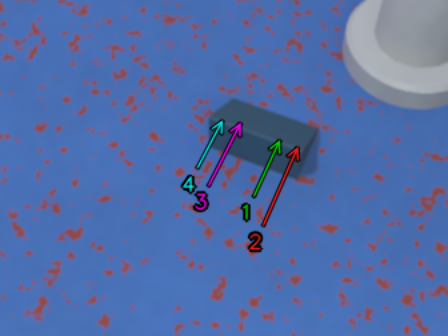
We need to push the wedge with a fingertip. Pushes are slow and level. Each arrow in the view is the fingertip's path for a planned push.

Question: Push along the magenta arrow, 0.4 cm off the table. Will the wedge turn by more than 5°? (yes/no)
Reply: yes

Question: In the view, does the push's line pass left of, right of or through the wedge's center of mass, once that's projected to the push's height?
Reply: Left of it

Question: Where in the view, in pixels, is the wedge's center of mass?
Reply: [261, 135]

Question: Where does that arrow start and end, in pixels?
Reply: From [208, 185] to [239, 124]
